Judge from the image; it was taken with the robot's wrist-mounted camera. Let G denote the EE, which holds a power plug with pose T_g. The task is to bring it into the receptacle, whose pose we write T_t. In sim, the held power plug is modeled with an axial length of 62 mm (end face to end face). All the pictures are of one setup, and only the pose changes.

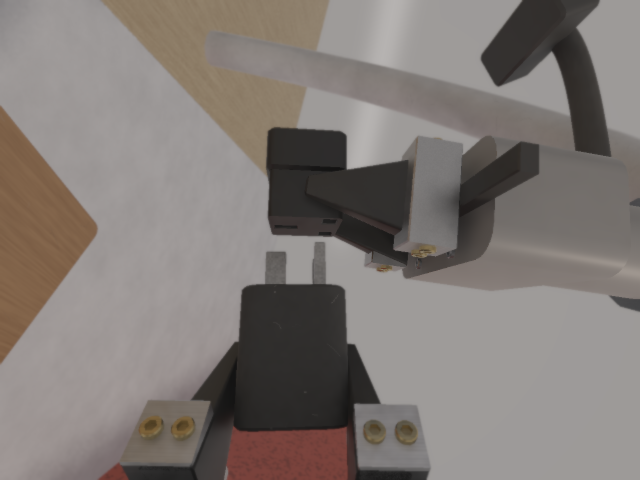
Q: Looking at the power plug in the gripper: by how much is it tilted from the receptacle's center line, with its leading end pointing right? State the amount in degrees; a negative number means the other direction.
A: -1.1
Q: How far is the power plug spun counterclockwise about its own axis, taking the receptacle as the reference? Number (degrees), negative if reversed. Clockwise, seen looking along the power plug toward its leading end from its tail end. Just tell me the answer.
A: 1.2
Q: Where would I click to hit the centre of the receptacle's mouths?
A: (304, 227)
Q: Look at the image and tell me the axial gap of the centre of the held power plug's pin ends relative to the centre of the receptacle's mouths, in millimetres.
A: 10.6 mm

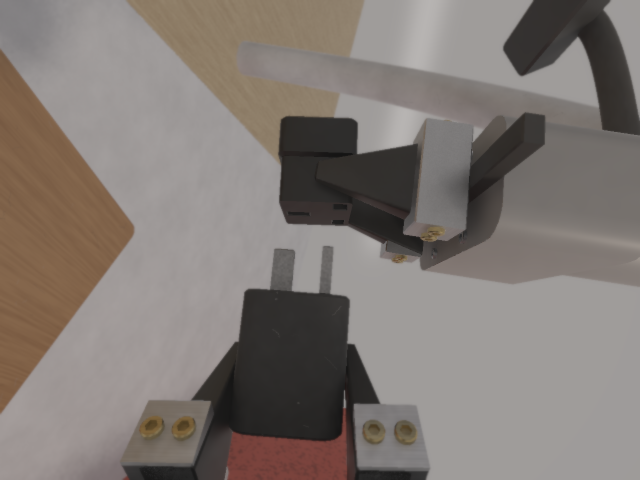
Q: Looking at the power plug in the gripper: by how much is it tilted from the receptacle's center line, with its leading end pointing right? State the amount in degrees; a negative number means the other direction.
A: 2.2
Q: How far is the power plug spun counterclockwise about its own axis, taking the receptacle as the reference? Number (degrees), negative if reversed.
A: 0.0
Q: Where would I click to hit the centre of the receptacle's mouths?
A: (316, 214)
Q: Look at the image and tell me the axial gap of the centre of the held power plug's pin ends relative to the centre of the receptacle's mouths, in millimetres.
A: 16.9 mm

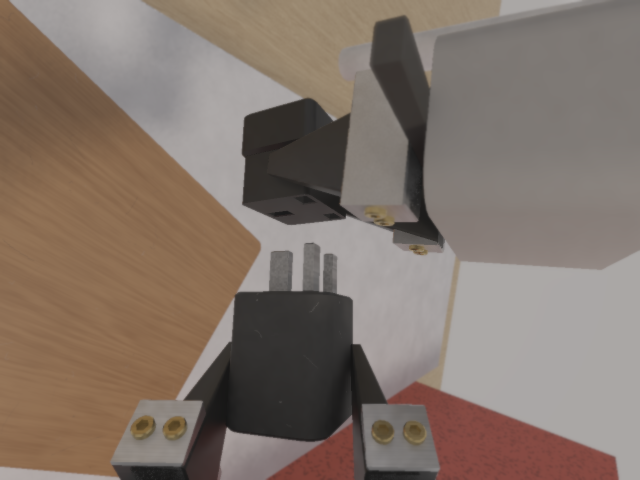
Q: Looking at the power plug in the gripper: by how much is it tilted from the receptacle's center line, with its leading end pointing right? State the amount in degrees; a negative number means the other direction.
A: 0.0
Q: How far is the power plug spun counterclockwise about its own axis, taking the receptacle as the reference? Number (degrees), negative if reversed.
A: -8.1
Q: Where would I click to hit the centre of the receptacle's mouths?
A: (296, 211)
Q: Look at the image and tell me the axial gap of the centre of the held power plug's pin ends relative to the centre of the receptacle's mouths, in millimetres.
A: 13.9 mm

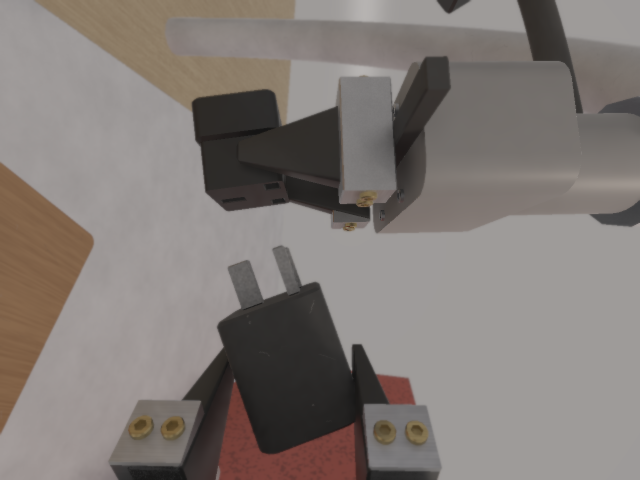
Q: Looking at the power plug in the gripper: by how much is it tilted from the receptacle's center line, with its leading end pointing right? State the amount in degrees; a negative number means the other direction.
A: -12.3
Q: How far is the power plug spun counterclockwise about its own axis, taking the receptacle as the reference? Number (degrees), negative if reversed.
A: 0.8
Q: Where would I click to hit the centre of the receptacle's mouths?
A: (251, 197)
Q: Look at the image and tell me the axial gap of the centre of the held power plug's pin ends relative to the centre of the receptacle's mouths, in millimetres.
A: 24.3 mm

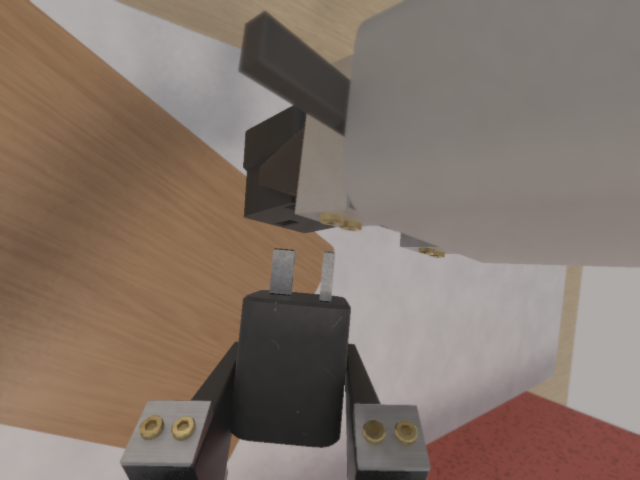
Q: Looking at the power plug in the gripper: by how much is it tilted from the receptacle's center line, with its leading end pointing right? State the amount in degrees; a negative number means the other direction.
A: 3.5
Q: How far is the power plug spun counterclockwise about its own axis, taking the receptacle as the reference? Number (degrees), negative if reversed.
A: -42.0
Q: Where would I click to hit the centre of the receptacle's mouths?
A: (300, 220)
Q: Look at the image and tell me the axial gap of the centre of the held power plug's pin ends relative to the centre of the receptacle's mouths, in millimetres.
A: 11.4 mm

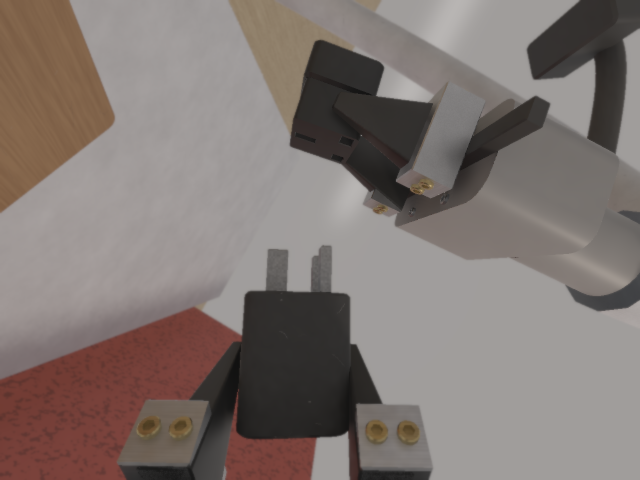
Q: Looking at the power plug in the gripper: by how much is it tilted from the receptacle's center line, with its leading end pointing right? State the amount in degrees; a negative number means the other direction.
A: -14.8
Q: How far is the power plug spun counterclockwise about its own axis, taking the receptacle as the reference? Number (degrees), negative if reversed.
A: 0.1
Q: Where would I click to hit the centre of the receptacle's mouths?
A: (321, 143)
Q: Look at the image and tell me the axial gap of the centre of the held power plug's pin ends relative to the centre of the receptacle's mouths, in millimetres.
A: 49.9 mm

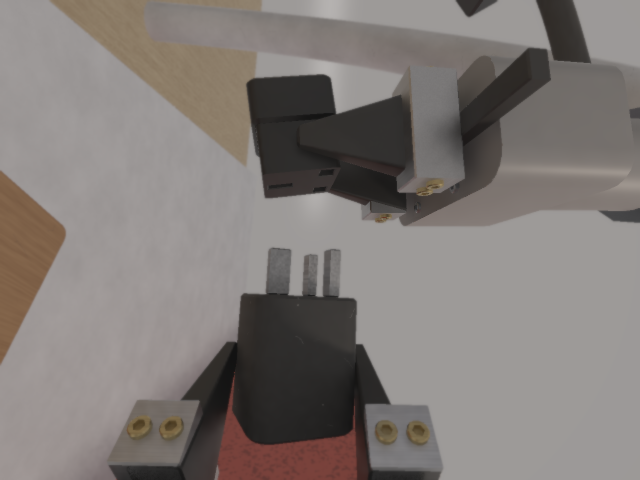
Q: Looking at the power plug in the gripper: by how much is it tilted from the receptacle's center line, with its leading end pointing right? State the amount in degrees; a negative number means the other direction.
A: 10.7
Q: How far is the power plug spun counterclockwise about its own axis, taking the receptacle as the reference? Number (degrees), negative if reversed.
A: -16.1
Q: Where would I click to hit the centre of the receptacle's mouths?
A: (299, 184)
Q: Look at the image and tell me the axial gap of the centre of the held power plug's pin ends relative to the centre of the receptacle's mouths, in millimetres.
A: 25.6 mm
